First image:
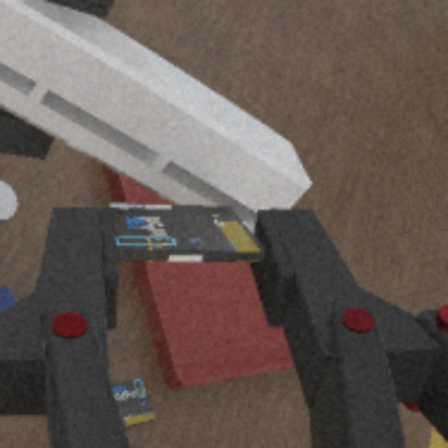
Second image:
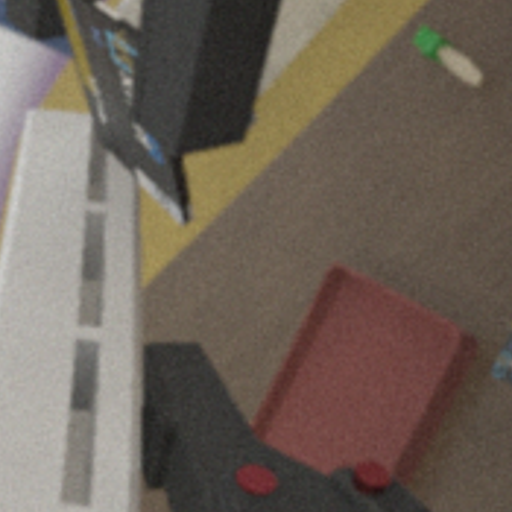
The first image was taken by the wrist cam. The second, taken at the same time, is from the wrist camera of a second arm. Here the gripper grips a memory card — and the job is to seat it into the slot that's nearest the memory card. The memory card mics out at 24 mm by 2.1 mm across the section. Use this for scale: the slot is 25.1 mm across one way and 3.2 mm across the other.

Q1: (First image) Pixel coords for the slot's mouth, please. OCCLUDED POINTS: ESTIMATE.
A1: (214, 195)
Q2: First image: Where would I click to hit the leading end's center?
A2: (170, 209)
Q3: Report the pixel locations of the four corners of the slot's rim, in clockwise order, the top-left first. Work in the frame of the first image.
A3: (170, 160), (265, 217), (255, 228), (160, 172)
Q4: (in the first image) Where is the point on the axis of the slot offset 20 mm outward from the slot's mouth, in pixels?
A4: (232, 257)
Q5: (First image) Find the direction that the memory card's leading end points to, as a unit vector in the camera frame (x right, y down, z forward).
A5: [0.03, -0.23, 0.97]
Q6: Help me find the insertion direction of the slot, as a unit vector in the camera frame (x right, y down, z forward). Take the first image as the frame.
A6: [0.00, -0.56, 0.83]
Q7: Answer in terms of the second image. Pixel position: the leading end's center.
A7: (144, 179)
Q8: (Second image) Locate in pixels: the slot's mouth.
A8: (98, 159)
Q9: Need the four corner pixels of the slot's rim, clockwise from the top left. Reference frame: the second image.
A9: (90, 121), (109, 122), (107, 204), (85, 201)
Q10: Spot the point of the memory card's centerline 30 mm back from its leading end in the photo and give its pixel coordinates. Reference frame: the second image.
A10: (104, 20)
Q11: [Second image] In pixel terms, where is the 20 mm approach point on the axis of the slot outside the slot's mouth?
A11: (109, 44)
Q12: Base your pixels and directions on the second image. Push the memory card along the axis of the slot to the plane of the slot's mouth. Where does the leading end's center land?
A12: (143, 184)
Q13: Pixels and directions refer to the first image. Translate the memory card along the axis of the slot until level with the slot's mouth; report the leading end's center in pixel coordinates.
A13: (170, 207)
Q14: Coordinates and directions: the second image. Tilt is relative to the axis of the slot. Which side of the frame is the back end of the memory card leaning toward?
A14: Left
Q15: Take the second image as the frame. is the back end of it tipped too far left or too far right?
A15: left
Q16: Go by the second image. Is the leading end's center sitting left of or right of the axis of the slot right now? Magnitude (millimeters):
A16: Right, 7.5 mm
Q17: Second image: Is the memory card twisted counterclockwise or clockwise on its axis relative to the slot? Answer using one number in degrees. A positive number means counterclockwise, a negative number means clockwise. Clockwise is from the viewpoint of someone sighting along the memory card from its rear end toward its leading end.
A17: +32
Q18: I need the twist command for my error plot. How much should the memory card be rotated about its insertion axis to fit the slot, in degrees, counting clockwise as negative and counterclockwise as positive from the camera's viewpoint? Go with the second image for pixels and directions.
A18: -32°
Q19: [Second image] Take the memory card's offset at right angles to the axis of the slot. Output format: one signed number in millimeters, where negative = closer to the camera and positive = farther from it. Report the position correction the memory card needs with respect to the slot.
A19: 5.4
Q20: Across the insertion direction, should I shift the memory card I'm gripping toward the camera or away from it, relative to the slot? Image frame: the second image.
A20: I should shift it away from the camera.
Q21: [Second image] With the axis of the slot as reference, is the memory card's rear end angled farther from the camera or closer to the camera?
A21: Closer
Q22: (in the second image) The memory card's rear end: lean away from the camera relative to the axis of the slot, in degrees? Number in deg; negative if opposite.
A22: -14
